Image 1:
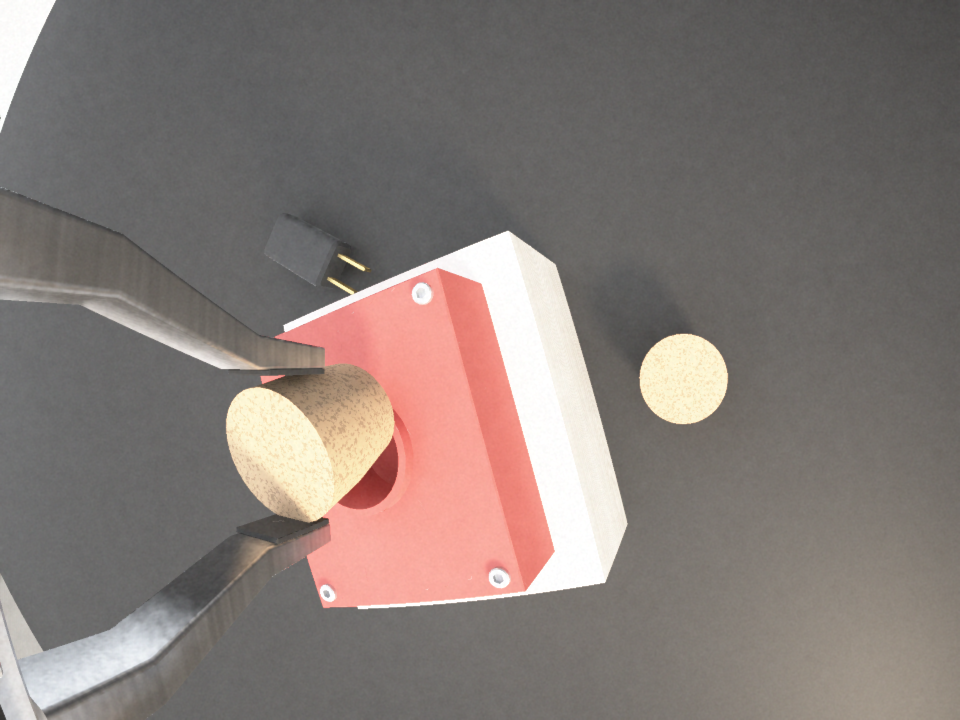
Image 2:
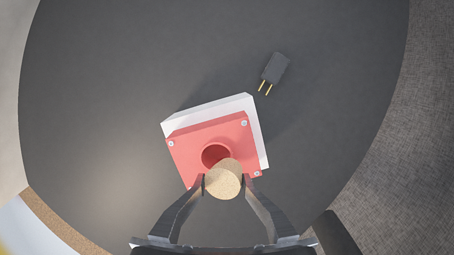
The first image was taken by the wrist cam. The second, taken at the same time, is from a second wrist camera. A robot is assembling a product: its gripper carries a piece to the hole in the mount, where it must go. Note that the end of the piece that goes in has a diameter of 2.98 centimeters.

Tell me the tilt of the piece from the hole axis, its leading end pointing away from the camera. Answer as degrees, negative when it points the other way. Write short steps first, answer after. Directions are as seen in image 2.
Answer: Leading end at (229, 169)
20 mm back along its center line: (224, 179)
If it were straight, that would be at (230, 180)
The difference has a component of 0.6 px closer to the camera
At about 0.93 px/mm, that's 0.6 / 0.93 = 0.6 mm
Its back end leans asin(0.6 / 20) = 2° that way, so its leading end points farther from the camera
Answer: 2
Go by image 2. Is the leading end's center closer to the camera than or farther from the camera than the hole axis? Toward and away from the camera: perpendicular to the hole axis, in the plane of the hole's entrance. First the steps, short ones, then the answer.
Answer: Image 2: leading end at (229, 169), hole at (216, 158)
Image 1: leading end at (352, 411), hole at (351, 455)
Let g be the gap along the axis, d the offset away from image 2's camera, and s the offset to the right in image 2
s ≈ 13.7 mm
In image 2 it looks 9.8 mm out along the axis: 0.45 g + 0.89 d - 0.08 s = 9.8
In image 1 it looks -3.2 mm out along the axis: 0.6 g - 0.76 d - 0.24 s = -3.2
Solving: g = 9.5 mm, d = 7.4 mm
Answer: farther
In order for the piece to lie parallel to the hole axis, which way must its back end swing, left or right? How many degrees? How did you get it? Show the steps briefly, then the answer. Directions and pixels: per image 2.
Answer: Leading end at (229, 169)
20 mm back along its center line: (224, 179)
If it were straight, that would be at (230, 180)
The difference has a component of 6.4 px left
At about 1.15 px/mm, that's 6.4 / 1.15 = 5.6 mm
Its back end leans asin(5.6 / 20) = 16° that way, so its leading end points right
Answer: 16° right
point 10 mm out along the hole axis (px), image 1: (329, 461)
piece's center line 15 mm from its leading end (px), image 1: (314, 433)
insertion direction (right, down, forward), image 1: [0.37, 0.00, 0.93]
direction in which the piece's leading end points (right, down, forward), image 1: [0.39, -0.28, 0.88]
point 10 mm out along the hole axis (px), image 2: (215, 162)
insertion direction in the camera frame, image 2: [0.00, -0.26, 0.97]
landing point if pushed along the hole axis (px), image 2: (229, 164)
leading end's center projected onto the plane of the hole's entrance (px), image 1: (372, 408)
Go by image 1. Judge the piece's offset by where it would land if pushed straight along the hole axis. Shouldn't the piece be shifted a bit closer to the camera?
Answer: No
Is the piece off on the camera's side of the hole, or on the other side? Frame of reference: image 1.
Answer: the camera's side
